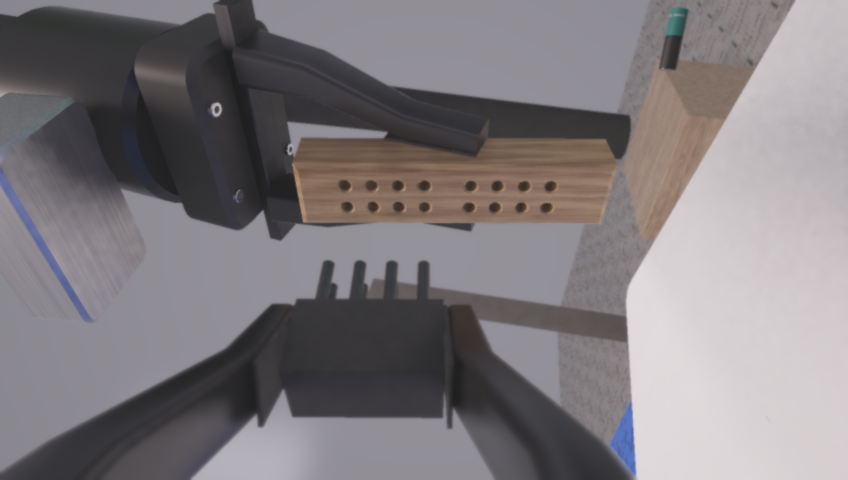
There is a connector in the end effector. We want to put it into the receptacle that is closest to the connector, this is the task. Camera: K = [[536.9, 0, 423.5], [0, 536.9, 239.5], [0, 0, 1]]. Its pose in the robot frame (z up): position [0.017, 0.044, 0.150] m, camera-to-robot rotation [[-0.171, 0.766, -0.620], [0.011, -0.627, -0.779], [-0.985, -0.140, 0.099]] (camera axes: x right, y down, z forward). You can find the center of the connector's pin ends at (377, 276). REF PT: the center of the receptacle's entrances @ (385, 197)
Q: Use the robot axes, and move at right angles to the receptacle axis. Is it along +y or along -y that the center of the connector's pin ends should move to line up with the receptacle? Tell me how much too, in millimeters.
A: 0.0 mm

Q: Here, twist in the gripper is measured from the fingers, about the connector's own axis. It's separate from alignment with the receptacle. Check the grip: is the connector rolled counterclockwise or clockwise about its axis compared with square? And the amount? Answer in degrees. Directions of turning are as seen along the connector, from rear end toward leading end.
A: 0.0°

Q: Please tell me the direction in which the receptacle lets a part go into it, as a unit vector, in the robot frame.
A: [-0.97, -0.18, 0.16]

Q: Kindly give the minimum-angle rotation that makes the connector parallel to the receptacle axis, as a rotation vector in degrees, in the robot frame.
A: [0, 0, 0]

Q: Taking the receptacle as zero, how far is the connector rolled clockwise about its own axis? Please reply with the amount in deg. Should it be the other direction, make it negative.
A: 0.0

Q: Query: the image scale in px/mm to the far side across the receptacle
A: 2.6

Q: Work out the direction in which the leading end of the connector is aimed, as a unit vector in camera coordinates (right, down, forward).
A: [0.01, -0.65, 0.76]

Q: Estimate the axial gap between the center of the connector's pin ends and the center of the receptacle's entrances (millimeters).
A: 34.1

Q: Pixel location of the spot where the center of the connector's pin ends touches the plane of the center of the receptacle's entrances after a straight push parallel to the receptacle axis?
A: (385, 197)

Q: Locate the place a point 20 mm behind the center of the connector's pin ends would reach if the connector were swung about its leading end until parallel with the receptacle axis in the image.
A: (370, 337)
